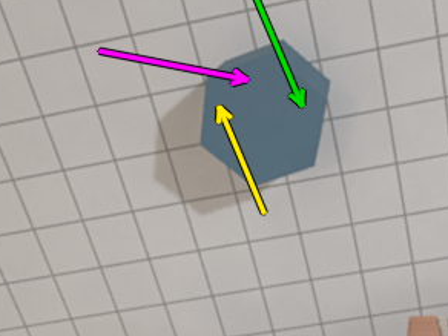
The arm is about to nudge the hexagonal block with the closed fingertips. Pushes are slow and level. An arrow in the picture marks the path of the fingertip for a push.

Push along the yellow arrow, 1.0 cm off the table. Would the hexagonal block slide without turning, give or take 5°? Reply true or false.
false
